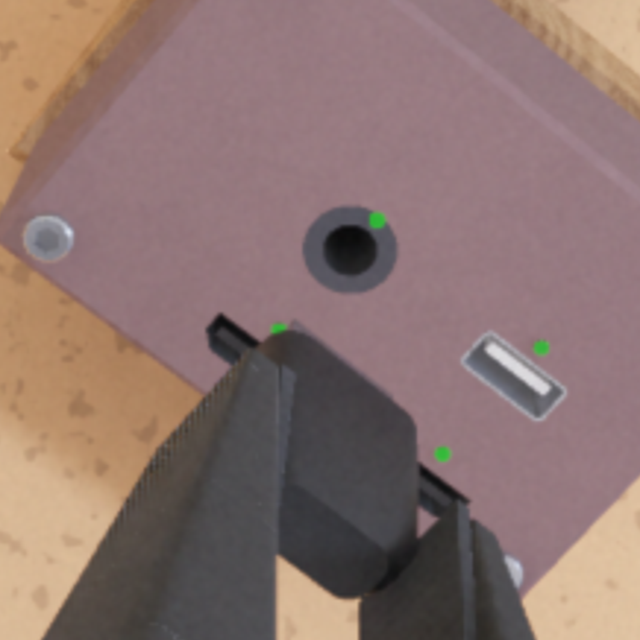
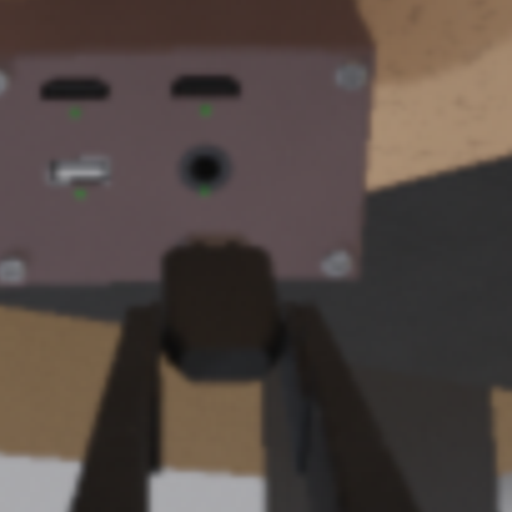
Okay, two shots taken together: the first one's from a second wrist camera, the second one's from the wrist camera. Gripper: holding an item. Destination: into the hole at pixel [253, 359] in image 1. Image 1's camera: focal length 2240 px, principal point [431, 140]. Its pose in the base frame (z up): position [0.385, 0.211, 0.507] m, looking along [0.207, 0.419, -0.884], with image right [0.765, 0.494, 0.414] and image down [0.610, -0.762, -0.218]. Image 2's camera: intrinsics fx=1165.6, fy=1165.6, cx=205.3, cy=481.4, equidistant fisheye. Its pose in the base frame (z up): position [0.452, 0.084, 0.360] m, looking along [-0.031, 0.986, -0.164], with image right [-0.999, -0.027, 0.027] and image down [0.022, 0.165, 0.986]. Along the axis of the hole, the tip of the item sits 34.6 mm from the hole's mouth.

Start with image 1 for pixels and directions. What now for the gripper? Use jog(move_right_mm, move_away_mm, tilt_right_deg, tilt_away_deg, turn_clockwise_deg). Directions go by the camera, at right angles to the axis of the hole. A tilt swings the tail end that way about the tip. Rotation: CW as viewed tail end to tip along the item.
jog(-9.2, 15.0, 0, 0, -1)
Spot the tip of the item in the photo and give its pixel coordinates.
[331, 370]
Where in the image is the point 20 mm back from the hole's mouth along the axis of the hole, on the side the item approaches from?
[242, 427]
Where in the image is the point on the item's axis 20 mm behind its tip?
[325, 450]
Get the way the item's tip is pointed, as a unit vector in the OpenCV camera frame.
[-0.01, -0.31, 0.95]
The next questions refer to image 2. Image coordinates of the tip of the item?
[214, 242]
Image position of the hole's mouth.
[205, 86]
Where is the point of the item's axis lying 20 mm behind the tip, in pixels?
[219, 300]
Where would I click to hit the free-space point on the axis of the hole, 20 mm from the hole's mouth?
[209, 125]
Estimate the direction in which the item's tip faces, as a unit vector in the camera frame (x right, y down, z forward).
[-0.04, -0.66, 0.75]
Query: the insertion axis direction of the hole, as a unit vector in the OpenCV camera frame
[-0.04, -0.66, 0.75]
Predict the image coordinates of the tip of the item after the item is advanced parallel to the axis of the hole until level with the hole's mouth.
[206, 162]
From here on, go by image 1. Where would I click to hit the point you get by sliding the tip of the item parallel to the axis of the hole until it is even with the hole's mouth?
[339, 257]
